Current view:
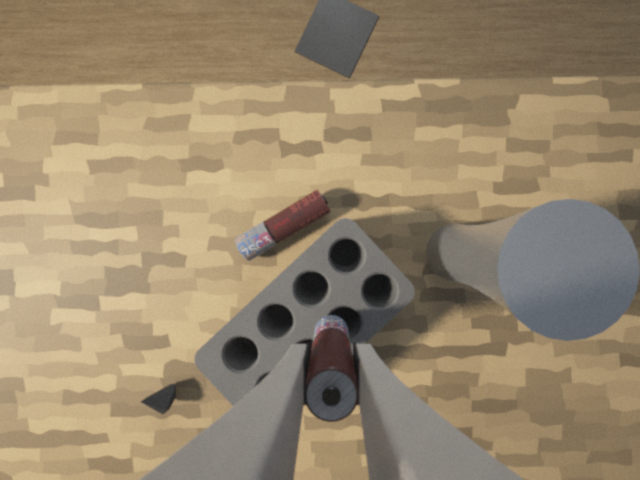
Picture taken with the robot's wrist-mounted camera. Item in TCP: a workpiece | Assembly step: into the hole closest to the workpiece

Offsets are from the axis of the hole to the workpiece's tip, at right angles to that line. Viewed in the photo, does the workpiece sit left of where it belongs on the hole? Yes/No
Yes

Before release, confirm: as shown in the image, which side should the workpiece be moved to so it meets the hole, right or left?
Right

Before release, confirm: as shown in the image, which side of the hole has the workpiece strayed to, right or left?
Left

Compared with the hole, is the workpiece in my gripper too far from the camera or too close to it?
It's too far from the camera.

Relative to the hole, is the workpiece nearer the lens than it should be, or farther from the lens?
Farther

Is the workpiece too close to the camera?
No.
